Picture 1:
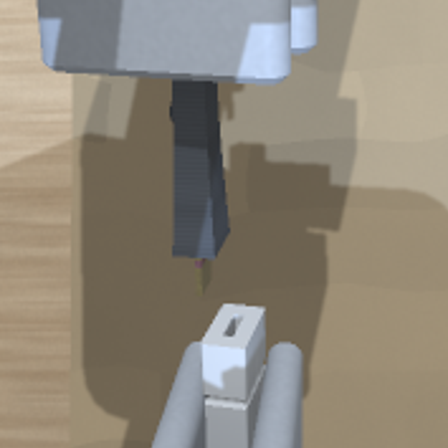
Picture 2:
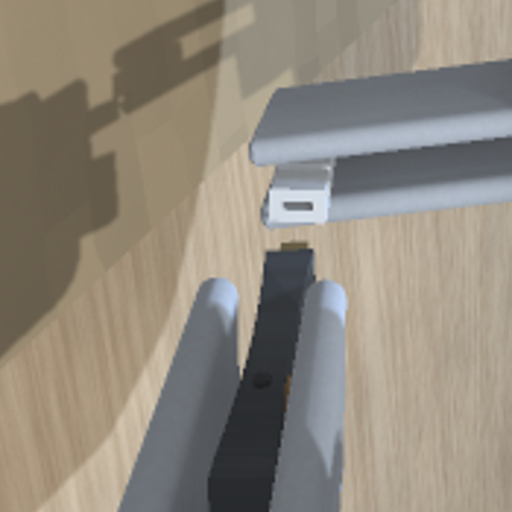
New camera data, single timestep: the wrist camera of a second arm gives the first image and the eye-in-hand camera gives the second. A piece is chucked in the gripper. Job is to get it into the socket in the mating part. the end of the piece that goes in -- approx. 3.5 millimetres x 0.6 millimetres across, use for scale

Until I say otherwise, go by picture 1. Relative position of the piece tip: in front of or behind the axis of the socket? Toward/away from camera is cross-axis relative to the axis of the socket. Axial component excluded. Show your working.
Picture 1: tip at (204, 287), socket at (233, 325)
Picture 2: tip at (295, 244), socket at (297, 206)
Let g be the gap along the axis, d the offset away from picture 1's camera, and s the offset to the right in picture 1
s ≈ -3.0 mm
In picture 1 it looks 4.0 mm out along the axis: 0.84 g + 0.55 d + 0.01 s = 4.0
In picture 2 it looks 0.6 mm across the axis (right is positive): -0.86 d - 0.51 s = 0.6
Solving: g = 4.1 mm, d = 1.1 mm
So: Behind
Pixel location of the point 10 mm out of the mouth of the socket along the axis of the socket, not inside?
(231, 240)
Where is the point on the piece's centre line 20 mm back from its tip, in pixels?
(196, 106)
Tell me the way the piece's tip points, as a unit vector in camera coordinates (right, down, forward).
[-0.01, 0.96, 0.27]
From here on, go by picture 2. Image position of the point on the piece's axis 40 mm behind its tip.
(245, 482)
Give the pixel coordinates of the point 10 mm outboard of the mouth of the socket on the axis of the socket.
(289, 245)
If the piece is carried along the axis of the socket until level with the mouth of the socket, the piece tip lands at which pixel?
(298, 227)
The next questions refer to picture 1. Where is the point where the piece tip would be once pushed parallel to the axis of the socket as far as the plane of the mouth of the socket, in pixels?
(205, 322)
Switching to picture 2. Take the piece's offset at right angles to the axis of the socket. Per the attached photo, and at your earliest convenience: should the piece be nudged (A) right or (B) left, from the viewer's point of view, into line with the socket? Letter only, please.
B
